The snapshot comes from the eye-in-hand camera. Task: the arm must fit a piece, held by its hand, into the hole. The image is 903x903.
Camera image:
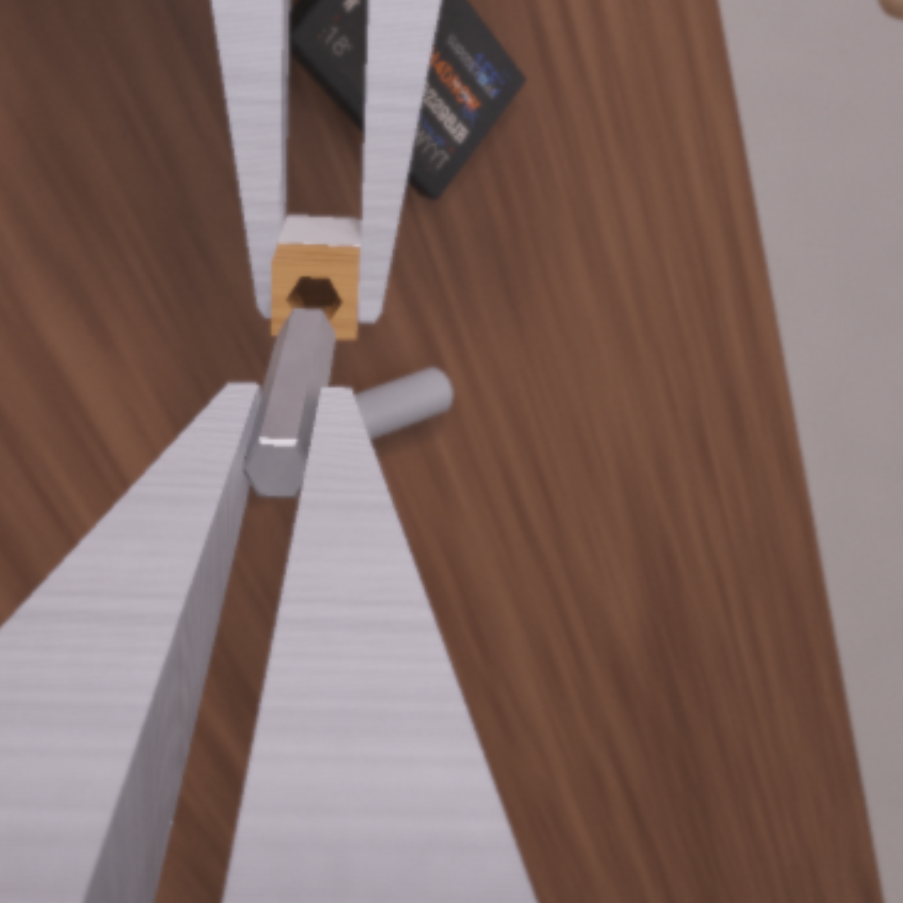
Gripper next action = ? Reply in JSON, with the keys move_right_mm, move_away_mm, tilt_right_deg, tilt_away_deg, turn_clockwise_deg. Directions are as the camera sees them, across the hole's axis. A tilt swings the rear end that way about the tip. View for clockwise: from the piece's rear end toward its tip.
{"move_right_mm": 0.0, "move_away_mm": 0.0, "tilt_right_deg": 0, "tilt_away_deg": 0, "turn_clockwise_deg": 0}
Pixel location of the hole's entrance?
(314, 300)
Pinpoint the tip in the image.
(307, 331)
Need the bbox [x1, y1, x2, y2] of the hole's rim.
[287, 276, 341, 324]
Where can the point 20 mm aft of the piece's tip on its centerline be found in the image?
(294, 393)
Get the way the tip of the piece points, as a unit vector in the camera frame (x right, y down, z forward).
[-0.05, -0.39, 0.92]
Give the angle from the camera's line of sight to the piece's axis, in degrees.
19
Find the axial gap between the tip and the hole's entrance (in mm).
12.3
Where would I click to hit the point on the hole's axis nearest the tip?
(307, 331)
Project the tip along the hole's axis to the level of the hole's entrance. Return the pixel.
(314, 300)
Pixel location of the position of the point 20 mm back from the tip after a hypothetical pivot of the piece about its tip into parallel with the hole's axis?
(294, 393)
